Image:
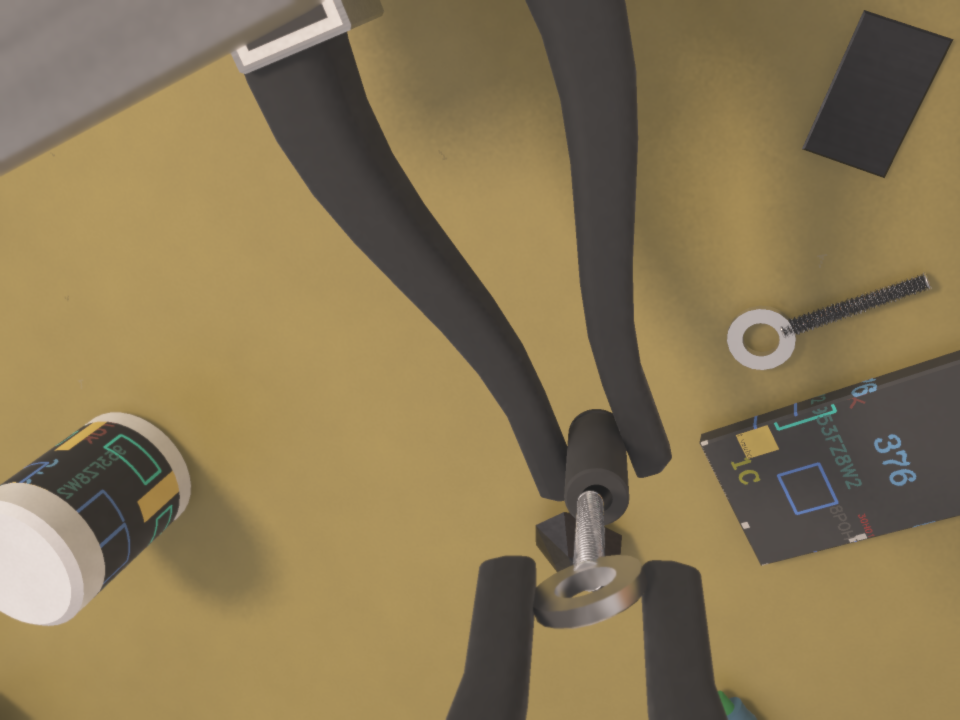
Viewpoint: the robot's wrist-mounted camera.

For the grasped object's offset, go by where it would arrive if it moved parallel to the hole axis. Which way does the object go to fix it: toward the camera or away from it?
Away from the camera, 0.8 mm.
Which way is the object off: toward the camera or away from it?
Toward the camera, 0.8 mm.
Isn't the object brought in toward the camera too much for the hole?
Yes
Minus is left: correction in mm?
0.9 mm
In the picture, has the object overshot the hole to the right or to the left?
It has overshot to the left.
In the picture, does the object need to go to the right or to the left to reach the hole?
It needs to go to the right.
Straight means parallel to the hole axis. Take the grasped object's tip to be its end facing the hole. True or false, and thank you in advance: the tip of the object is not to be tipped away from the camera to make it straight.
True
